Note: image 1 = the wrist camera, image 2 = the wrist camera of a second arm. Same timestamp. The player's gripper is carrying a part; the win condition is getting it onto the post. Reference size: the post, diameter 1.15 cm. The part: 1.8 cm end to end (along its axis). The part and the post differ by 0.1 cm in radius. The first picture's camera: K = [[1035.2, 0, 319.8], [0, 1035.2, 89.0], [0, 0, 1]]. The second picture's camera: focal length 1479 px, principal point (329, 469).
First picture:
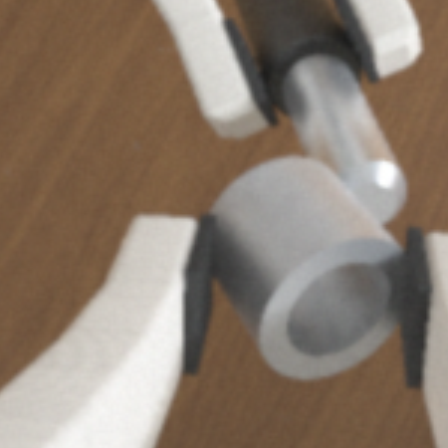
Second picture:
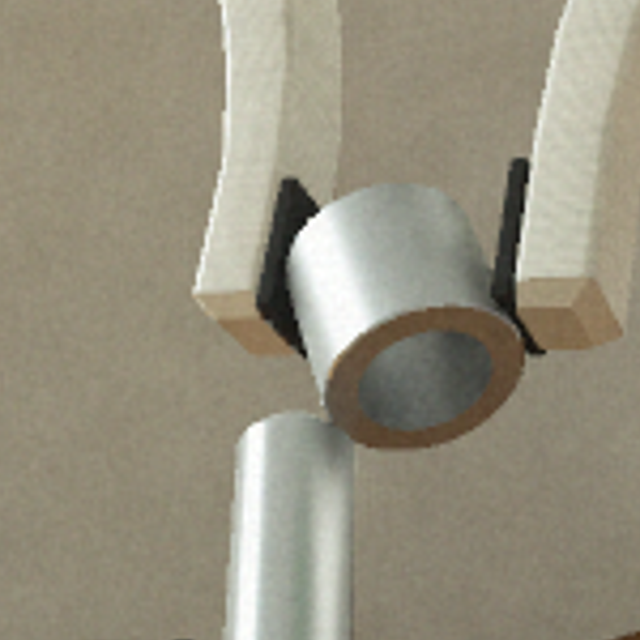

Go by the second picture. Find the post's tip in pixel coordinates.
(296, 435)

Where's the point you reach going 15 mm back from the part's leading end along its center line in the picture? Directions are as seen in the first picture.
(328, 295)

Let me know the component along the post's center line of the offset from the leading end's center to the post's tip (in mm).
3 mm

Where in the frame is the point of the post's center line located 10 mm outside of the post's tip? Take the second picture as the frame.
(299, 356)

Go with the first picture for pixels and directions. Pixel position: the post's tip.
(369, 205)

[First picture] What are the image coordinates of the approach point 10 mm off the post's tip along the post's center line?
(390, 252)

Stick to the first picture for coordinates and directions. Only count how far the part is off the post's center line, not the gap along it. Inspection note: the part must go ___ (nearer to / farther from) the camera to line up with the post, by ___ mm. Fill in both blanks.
Farther from, 5 mm

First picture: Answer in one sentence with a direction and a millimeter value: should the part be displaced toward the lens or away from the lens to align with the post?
It should be displaced 5 mm away from the lens.

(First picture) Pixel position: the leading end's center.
(273, 223)

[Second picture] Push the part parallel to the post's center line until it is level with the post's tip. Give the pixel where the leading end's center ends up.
(426, 403)

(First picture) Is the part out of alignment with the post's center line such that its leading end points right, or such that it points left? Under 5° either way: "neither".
Left

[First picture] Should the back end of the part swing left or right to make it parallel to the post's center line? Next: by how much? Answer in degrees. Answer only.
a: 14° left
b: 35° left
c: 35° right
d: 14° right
a

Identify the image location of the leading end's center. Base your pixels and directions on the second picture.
(425, 381)

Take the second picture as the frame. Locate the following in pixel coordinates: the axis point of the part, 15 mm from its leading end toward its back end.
(387, 279)

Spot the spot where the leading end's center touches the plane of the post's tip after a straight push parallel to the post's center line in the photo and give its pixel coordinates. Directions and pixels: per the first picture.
(270, 211)

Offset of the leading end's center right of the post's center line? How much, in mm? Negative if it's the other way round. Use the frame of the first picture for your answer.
-13

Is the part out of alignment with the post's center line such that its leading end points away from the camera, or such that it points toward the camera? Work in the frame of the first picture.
Toward

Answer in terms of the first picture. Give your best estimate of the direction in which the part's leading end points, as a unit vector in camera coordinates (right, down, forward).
[-0.46, -0.46, 0.76]

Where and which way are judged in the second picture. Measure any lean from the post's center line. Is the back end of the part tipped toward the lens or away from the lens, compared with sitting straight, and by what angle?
Away from the lens, 5°

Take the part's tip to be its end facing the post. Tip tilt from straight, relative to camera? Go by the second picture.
5° toward the camera.
